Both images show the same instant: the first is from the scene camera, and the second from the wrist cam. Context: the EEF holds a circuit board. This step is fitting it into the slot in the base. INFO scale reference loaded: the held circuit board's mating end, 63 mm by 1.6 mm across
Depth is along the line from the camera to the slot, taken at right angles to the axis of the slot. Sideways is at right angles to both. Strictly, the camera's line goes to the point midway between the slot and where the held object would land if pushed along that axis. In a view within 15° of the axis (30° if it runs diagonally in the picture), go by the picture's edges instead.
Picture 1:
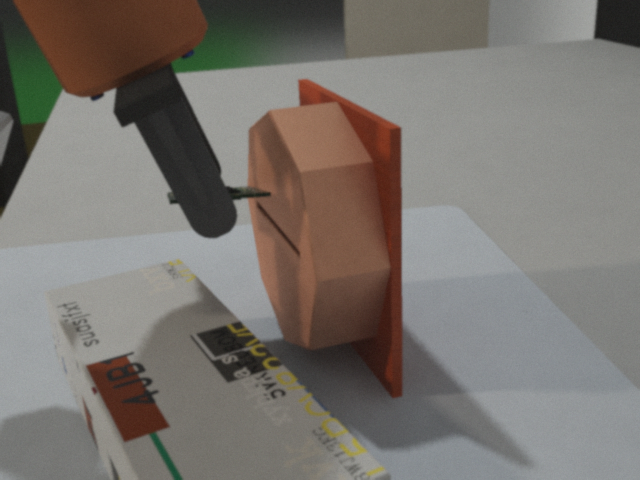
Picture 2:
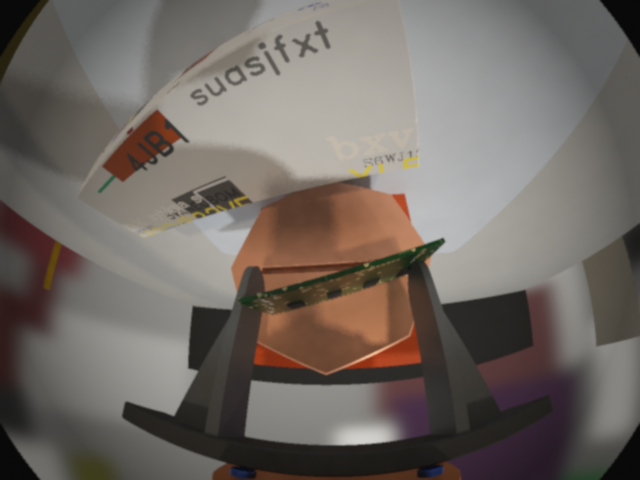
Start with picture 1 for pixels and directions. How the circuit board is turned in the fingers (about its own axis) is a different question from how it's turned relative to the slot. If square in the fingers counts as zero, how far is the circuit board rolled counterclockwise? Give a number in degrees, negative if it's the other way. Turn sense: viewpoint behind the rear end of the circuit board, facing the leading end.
15.4
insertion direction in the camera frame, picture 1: [0.94, -0.16, 0.29]
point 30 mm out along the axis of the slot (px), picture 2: (312, 239)

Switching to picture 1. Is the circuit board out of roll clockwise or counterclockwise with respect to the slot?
counterclockwise
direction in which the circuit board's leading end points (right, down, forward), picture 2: [0.07, 0.40, 0.92]
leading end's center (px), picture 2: (344, 294)
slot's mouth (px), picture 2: (325, 267)
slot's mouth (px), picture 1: (276, 227)
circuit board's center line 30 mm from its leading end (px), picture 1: (185, 196)
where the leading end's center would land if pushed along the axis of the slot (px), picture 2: (344, 296)

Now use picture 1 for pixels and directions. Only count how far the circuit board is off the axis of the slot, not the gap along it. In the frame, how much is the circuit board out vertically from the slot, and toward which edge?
16 mm, toward the top edge

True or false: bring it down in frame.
True
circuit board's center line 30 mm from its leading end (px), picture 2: (346, 277)
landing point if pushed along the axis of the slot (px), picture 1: (268, 189)
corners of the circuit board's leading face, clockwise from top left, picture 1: (250, 186), (270, 191), (270, 196), (250, 189)

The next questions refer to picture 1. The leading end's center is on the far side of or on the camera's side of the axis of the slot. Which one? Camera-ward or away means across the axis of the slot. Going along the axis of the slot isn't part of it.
far side

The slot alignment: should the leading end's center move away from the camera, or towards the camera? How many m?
towards, 0.003 m
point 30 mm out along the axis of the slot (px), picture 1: (203, 239)
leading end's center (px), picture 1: (259, 190)

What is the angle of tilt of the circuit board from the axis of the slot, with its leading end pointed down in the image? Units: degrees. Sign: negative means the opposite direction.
4.1

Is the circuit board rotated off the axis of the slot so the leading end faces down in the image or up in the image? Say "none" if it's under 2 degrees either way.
down

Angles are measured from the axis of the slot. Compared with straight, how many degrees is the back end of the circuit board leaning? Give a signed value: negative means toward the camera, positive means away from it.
+5.1°
